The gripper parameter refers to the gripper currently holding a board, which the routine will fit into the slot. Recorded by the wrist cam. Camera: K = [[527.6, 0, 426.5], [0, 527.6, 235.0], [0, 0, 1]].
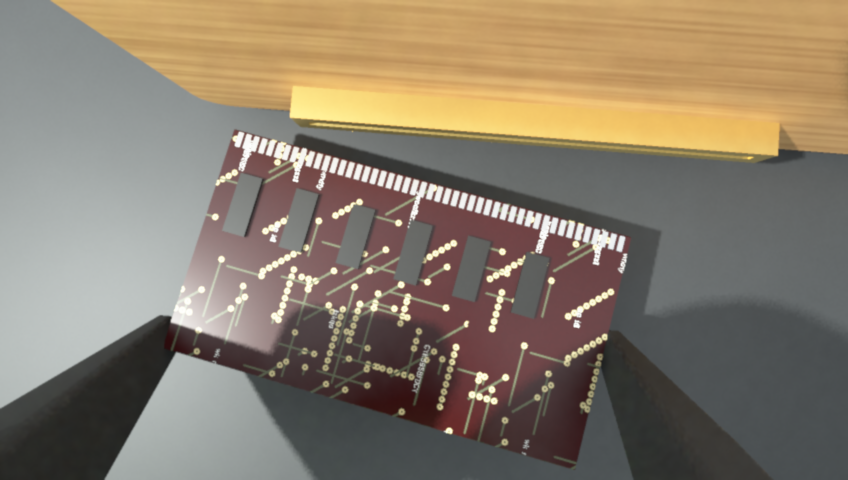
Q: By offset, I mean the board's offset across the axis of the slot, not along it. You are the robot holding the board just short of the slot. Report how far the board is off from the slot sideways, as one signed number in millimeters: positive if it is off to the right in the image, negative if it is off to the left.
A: -21.6 mm
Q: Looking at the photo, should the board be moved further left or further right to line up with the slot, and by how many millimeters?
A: Further right, 21.6 mm
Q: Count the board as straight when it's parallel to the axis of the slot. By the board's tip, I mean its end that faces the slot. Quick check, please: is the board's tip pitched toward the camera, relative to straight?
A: No
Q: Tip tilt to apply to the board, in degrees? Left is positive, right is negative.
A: +10.5°
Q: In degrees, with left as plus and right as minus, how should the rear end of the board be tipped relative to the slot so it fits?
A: -10.5°
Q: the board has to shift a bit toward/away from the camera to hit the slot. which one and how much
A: toward, 7.0 mm
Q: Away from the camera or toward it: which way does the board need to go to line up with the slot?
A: toward
